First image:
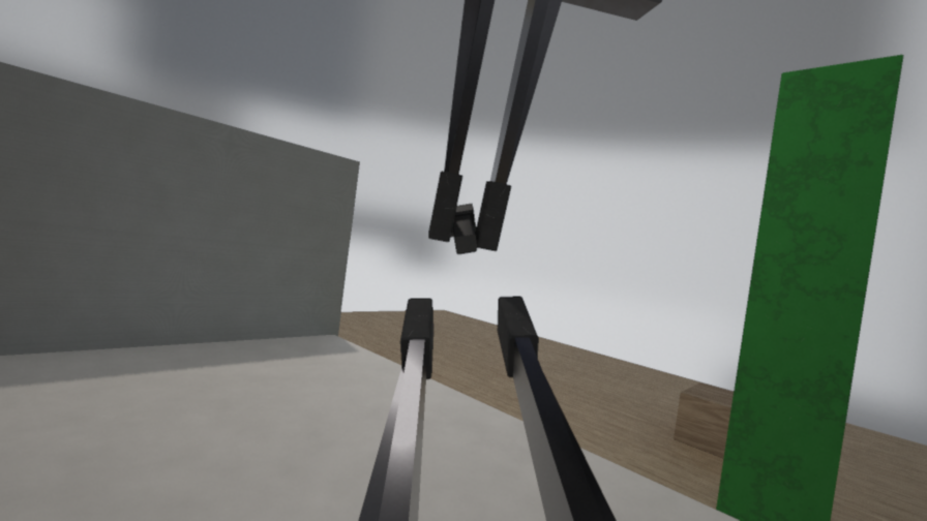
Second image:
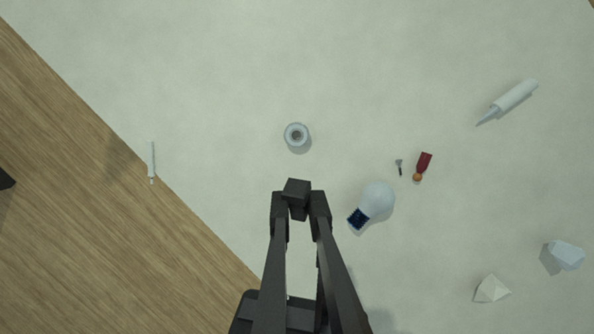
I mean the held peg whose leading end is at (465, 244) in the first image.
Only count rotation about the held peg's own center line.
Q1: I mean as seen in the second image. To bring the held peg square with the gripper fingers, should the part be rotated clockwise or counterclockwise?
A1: Counterclockwise
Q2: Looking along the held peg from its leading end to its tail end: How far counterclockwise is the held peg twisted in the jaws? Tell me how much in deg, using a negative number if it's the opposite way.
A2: 19.9
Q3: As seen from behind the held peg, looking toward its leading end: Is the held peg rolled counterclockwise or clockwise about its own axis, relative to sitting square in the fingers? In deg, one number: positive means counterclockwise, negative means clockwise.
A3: -19.9
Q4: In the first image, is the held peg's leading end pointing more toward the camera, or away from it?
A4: Toward
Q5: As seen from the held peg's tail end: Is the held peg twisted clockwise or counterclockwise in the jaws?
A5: Clockwise
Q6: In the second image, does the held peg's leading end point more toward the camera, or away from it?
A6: Away
